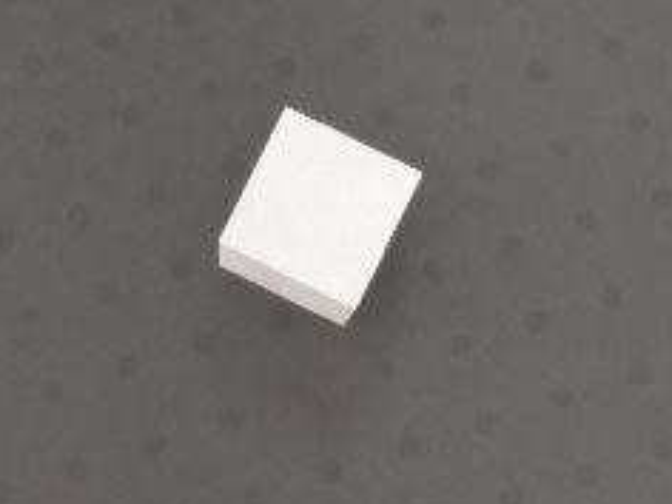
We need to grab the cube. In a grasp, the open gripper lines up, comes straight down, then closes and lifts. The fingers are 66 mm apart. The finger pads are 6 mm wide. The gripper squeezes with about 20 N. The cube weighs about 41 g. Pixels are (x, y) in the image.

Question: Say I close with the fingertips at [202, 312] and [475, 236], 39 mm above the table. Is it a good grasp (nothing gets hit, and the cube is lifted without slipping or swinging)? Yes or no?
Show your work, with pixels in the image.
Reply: Way in: clear.
Between the pads: nothing. They close 3 mm short of it.
Answer: No
